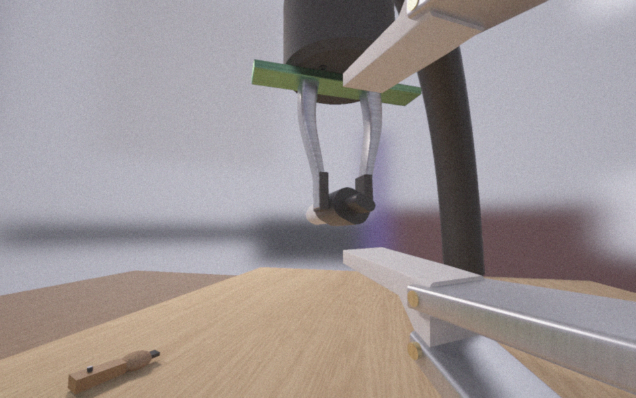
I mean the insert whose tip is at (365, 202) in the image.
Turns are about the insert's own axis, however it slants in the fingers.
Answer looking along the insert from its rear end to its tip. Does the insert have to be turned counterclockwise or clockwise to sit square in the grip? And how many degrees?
Clockwise, 28.2°
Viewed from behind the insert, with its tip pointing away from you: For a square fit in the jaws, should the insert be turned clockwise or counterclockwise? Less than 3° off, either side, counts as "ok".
Clockwise
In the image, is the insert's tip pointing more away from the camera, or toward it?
Toward
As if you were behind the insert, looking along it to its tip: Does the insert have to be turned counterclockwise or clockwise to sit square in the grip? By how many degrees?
Clockwise, 28.2°
